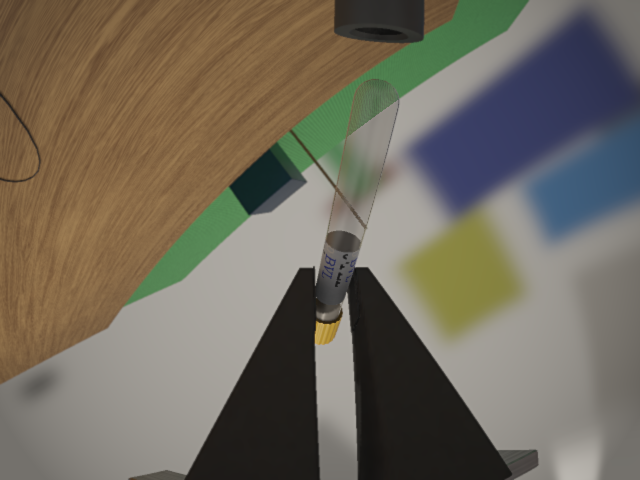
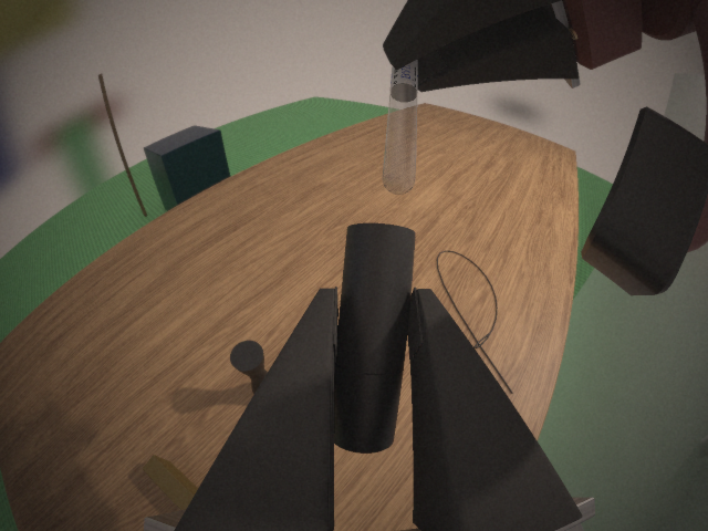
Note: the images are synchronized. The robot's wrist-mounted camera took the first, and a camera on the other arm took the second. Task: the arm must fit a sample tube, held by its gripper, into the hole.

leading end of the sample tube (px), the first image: [381, 79]
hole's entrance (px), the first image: [378, 34]
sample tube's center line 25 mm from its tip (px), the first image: [358, 180]
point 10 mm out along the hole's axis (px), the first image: [377, 73]
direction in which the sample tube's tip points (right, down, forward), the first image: [0.15, -0.80, -0.58]
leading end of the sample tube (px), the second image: [397, 192]
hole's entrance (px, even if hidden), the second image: [381, 231]
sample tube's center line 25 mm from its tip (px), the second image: [401, 129]
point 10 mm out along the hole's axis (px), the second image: [383, 199]
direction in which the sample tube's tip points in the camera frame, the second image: [-0.12, 0.97, -0.22]
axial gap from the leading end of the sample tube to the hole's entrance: 11.7 mm
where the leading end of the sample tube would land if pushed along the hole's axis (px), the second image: [395, 230]
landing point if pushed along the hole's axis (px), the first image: [383, 30]
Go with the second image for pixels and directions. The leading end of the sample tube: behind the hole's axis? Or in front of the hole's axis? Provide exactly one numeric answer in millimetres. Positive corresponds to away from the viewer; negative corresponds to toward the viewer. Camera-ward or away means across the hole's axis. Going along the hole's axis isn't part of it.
-2.8
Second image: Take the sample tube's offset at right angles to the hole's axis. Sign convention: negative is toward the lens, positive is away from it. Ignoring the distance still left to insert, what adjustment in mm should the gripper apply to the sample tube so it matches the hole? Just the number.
2.8
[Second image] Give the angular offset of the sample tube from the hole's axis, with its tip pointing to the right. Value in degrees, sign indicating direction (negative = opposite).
-1
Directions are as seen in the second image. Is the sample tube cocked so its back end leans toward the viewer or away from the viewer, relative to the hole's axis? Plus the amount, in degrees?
away, 8 degrees
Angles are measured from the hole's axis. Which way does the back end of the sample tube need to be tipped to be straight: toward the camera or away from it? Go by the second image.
The back end needs to be tipped toward the camera.
